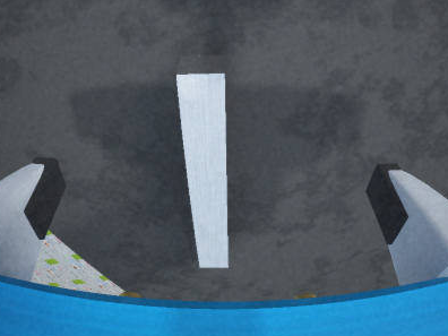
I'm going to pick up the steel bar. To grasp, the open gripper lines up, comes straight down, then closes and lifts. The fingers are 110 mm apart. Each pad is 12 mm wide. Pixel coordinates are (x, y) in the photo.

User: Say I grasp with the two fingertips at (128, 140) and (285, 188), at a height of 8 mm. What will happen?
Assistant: It swings in the fingers, since they grip too far from its center of mass.
